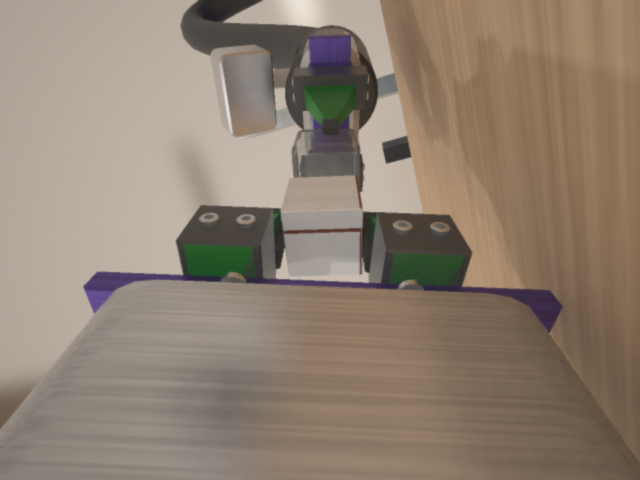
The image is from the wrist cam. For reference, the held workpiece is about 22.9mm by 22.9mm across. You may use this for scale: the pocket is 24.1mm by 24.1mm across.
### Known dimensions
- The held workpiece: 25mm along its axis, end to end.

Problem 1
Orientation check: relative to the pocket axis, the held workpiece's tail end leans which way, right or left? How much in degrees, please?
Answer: 0°

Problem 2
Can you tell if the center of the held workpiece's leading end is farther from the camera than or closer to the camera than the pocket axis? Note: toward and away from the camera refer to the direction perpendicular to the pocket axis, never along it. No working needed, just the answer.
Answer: closer

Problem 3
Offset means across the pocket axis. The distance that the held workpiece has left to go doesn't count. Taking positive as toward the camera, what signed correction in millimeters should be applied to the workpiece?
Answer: -2.8 mm

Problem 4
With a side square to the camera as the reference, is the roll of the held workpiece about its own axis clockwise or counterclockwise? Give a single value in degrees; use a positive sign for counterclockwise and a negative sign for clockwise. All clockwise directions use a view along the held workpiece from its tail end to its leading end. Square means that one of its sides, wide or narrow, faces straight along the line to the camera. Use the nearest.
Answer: 5

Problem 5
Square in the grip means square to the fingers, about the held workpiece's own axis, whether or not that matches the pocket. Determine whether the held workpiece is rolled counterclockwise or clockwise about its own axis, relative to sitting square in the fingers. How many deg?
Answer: 5° counterclockwise

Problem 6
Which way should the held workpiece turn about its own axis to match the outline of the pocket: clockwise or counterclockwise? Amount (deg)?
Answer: 1° clockwise

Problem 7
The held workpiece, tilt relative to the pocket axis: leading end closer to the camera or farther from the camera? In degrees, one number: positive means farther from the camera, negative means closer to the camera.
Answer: 0

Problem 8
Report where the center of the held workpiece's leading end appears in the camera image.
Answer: (324,206)

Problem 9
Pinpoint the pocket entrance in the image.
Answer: (326,183)

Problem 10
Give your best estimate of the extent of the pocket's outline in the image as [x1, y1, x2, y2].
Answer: [296, 154, 355, 209]

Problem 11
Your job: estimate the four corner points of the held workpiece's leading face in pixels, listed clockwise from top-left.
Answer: (289,177), (357,174), (357,233), (295,235)

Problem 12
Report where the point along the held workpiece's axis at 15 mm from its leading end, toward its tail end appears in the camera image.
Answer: (324,227)

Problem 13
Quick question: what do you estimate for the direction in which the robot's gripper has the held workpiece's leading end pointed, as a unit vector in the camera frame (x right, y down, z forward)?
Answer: [0.03, -0.52, 0.85]

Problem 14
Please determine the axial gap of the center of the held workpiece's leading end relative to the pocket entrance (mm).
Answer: 28.4

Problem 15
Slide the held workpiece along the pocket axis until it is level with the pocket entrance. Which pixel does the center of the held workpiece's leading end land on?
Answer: (326,177)

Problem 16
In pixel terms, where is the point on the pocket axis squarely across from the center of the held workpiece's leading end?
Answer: (325,213)

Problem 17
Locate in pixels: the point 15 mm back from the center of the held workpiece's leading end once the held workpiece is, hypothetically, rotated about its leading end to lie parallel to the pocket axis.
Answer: (324,227)

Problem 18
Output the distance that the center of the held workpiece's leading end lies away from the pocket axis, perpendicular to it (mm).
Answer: 2.8
